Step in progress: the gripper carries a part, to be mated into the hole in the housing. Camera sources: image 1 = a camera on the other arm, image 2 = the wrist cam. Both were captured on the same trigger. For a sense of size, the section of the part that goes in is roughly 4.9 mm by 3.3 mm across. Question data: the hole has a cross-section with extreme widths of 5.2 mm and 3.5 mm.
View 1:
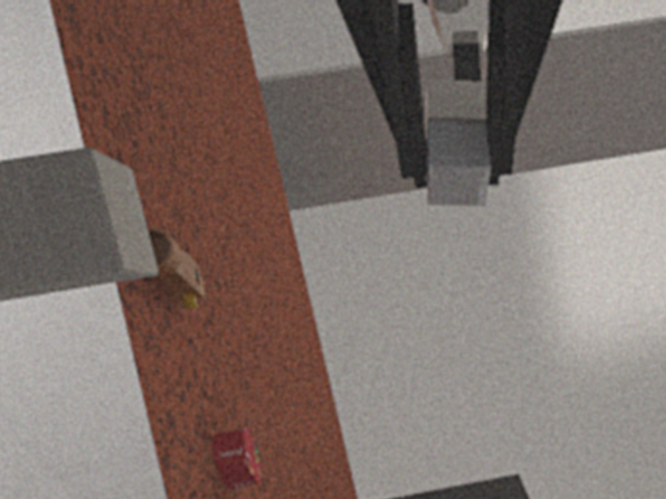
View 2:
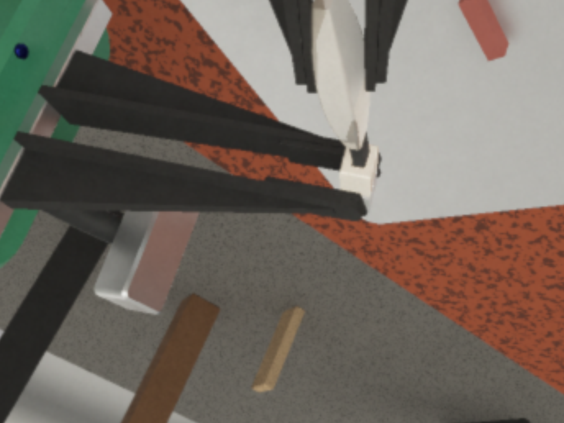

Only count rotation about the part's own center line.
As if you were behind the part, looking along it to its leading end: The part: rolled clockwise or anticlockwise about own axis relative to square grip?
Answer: clockwise
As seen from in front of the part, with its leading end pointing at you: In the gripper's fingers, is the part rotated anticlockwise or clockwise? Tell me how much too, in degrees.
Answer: 17 deg anticlockwise
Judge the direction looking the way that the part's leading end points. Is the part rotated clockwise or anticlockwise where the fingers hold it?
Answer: clockwise
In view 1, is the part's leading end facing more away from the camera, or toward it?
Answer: toward
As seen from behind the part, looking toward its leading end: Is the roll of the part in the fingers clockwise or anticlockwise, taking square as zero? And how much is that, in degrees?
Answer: 17 deg clockwise
